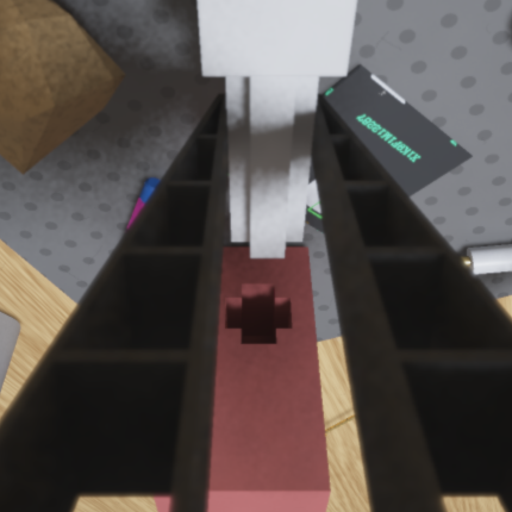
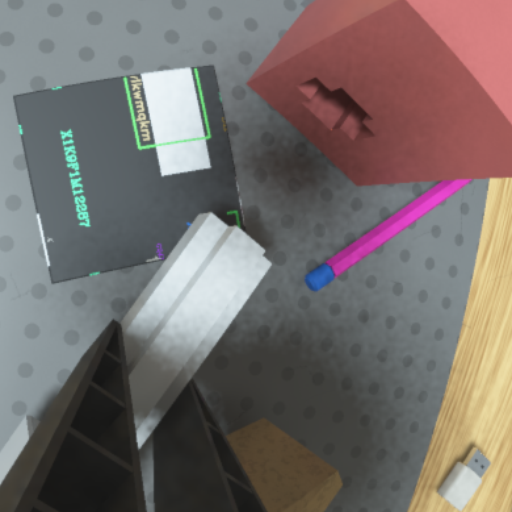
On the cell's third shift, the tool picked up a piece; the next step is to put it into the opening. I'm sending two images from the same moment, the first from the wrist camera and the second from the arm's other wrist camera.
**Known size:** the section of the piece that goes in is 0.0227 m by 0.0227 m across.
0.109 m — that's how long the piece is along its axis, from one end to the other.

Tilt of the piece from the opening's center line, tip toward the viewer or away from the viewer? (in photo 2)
Away
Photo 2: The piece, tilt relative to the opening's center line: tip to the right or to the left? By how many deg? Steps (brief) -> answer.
Tip at (235, 238)
50 mm back along its center line: (130, 384)
If it were straight, that would be at (129, 382)
The difference has a component of 2.1 px to the right
At about 3.6 px/mm, that's 2.1 / 3.6 = 0.6 mm
Its tail end leans asin(0.6 / 50) = 1° that way, so its tip points to the left
=> Left, 1°
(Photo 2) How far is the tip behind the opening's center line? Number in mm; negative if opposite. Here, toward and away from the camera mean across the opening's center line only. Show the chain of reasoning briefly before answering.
Photo 2: tip at (235, 238), opening at (335, 110)
Photo 1: tip at (266, 228), opening at (258, 312)
Let g be the gap along the axis, d the offset away from photo 2's camera, and s the offset to the right in photo 2
s ≈ -1.8 mm
In photo 2 it looks 45.5 mm out along the axis: 0.89 g + 0.45 d = 45.5
In photo 1 it looks 26.2 mm out along the axis: 0.52 g + 0.81 d - 0.28 s = 26.2
Solving: g = 51.9 mm, d = -1.6 mm
=> -1.6
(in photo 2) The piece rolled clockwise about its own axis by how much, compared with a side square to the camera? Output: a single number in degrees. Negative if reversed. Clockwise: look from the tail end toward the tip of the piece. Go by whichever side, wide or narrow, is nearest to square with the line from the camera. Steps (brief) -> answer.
Across its tip, its midline runs from (204, 213) to (264, 263)
Square to the camera, that would run from (202, 215) to (268, 262)
So it's rolled about 17° clockwise
=> 17
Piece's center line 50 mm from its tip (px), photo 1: (270, 115)
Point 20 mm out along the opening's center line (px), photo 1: (258, 282)
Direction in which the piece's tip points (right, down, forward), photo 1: [0.00, 0.74, 0.67]
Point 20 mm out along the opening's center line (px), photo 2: (301, 158)
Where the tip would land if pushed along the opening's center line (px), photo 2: (332, 104)
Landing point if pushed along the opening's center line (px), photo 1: (264, 315)
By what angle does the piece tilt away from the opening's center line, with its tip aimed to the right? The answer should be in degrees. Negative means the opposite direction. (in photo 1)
0
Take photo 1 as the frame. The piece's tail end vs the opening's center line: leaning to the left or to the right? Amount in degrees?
0°
